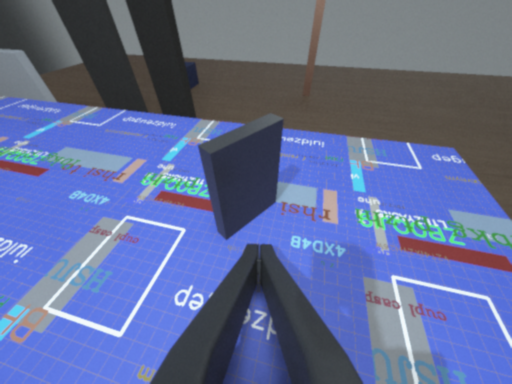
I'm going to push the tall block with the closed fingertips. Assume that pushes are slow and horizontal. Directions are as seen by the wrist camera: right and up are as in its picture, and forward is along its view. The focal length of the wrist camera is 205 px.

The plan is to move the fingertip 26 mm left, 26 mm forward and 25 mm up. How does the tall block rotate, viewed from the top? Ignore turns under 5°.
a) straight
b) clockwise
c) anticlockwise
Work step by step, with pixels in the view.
The push goes from (259, 257) to (227, 218).
In the view, it goes mostly up.
The center of mass is at (247, 181). Projected to the push's height, it's at (248, 209).
The push's line passes left of the center of mass.
Pushing up, left of the center of mass, turns it clockwise.
Answer: b

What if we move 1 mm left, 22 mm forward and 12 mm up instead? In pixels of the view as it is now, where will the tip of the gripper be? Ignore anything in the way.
(257, 233)

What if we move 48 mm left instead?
(192, 257)

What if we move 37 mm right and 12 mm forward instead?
(307, 252)
